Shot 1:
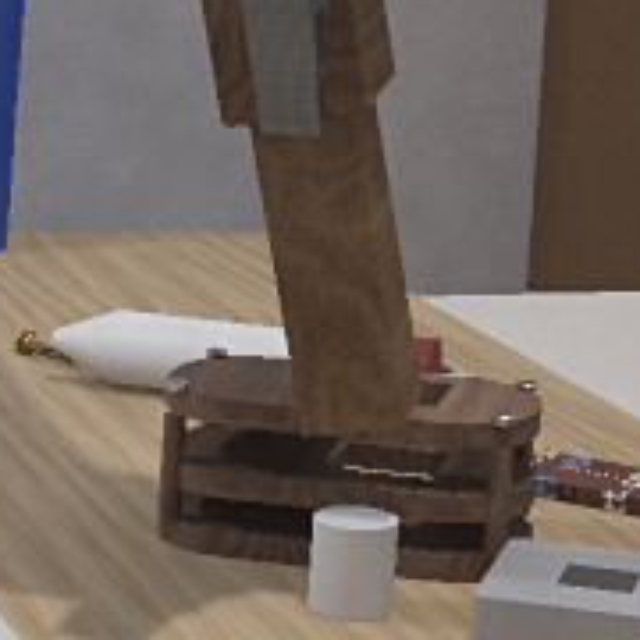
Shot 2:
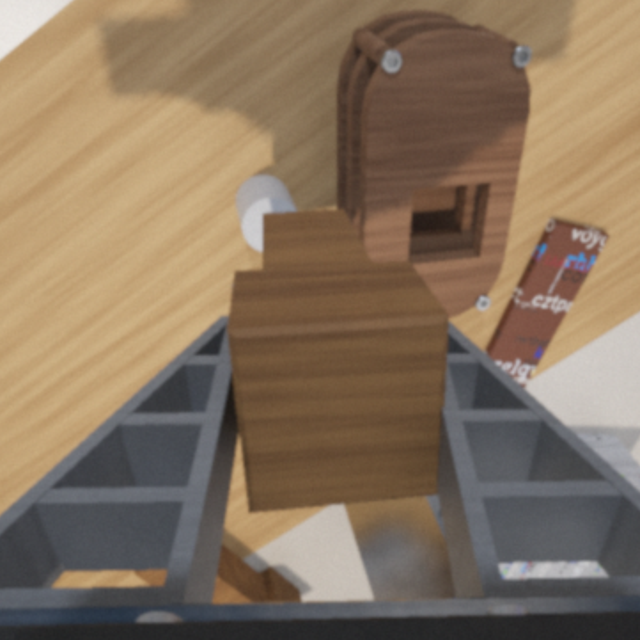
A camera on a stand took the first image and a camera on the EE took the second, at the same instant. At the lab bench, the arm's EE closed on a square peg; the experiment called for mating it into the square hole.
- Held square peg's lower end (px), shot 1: (363, 413)
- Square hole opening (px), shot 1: (394, 389)
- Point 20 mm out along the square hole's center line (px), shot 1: (400, 301)
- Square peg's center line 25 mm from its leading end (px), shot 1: (344, 298)
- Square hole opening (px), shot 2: (448, 224)
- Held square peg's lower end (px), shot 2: (305, 251)
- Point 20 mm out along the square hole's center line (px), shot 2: (474, 255)
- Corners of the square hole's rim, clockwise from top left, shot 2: (413, 189), (490, 182), (479, 257), (407, 265)
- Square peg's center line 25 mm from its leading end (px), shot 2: (311, 277)
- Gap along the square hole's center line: 0.5 cm
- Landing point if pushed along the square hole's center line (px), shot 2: (302, 243)
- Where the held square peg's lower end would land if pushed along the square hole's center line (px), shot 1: (362, 435)
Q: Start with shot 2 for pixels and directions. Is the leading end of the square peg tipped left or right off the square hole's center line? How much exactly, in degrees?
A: 6.8° right
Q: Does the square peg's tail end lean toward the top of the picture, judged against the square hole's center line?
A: Yes
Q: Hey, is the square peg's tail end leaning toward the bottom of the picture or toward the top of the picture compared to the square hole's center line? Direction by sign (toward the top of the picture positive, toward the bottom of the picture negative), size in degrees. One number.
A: 12.0
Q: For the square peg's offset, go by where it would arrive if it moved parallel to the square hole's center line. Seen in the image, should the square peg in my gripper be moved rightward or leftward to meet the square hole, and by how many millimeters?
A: Rightward, 44 mm
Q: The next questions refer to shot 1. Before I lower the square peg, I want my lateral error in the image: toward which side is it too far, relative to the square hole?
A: The left.
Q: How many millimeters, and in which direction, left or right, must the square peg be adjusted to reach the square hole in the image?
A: 6 mm, right
